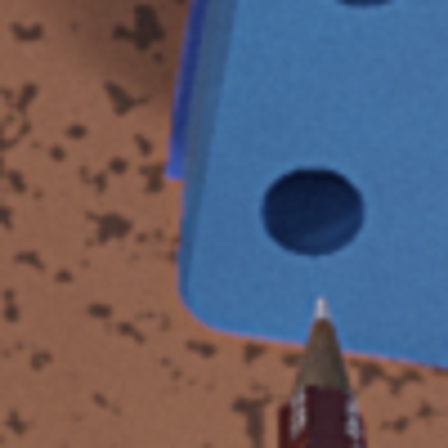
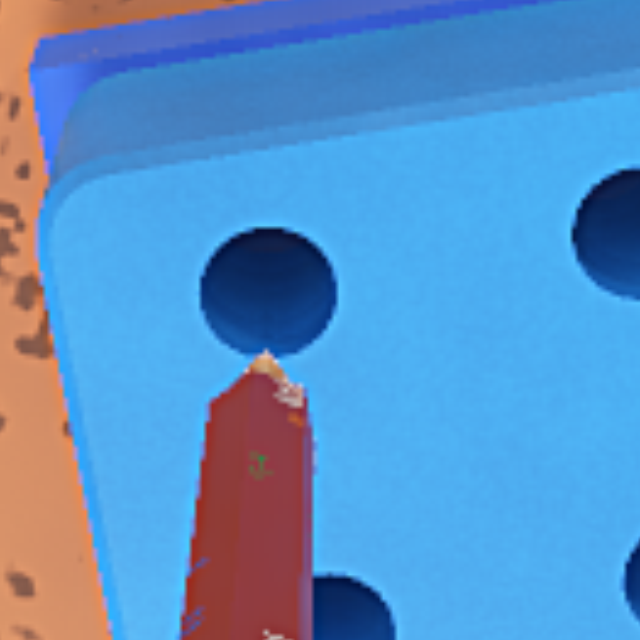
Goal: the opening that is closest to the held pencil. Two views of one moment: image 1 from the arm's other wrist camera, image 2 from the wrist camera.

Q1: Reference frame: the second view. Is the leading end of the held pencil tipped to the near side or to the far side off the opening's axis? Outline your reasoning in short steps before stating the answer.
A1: If it were straight, the held pencil would be seen about 18° from end-on
It's seen about 16° from end-on
Its rear end leans 18 - 16 = 2° to the near side, so its leading end points to the far side
So: Far side
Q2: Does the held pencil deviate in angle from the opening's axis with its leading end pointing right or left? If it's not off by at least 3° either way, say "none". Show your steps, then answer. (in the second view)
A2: Leading end at (265, 356)
50 mm back along its center line: (251, 573)
If it were straight, that would be at (267, 600)
The difference has a component of 16.1 px left
At about 16.26 px/mm, that's 16.1 / 16.26 = 1.0 mm
Its rear end leans asin(1.0 / 50) = 1° that way, so its leading end points right
So: none
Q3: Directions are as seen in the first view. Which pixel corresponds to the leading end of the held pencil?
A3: (322, 301)
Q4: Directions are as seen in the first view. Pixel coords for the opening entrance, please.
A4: (312, 212)
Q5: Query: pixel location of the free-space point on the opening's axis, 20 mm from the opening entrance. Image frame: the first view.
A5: (319, 326)
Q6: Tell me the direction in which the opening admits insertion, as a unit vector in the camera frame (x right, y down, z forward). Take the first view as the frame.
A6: [0.06, -0.35, 0.94]
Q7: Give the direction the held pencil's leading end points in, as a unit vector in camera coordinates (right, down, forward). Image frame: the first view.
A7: [0.10, -0.36, 0.93]
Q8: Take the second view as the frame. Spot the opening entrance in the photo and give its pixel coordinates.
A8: (268, 293)
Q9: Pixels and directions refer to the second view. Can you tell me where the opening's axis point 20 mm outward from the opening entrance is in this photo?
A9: (269, 366)
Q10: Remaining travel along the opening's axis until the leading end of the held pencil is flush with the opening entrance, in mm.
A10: 15.4 mm
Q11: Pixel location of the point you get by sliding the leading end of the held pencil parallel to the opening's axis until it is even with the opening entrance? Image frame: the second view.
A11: (265, 301)
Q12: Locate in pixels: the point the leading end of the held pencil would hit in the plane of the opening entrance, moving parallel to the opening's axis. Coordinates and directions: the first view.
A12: (317, 216)
